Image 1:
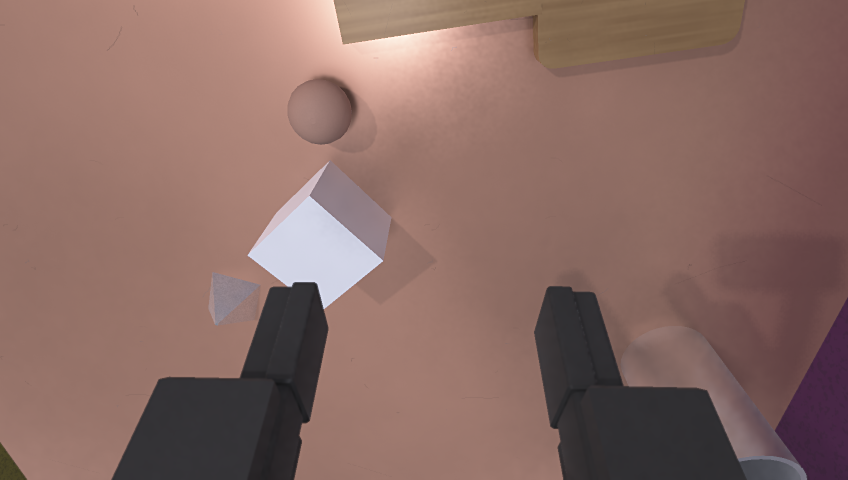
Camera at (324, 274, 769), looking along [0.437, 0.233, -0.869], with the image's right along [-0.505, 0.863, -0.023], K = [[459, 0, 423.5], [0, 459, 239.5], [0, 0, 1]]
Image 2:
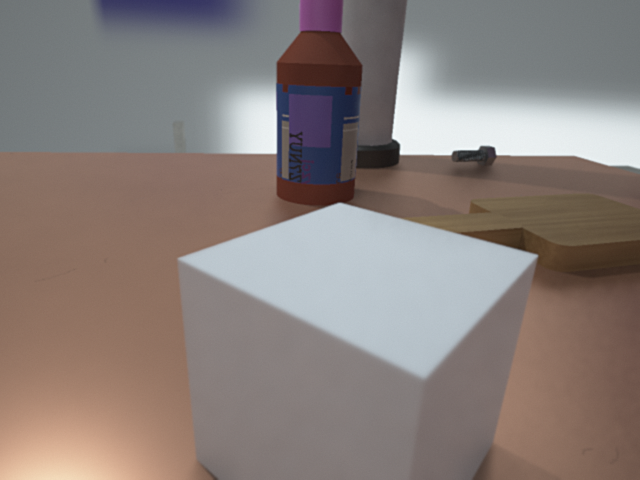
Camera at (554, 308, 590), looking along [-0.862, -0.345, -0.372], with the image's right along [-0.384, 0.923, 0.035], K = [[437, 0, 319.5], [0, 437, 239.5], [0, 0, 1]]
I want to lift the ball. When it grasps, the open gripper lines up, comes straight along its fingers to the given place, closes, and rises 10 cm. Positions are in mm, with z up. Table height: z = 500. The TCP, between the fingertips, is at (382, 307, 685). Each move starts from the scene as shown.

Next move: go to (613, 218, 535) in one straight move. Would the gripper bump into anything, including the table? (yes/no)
no

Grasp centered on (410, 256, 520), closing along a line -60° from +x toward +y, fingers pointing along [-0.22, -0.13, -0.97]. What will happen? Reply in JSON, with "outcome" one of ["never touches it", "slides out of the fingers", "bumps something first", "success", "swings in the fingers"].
{"outcome": "success"}

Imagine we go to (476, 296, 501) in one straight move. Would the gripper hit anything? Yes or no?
Yes

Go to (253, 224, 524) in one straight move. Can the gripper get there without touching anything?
No.
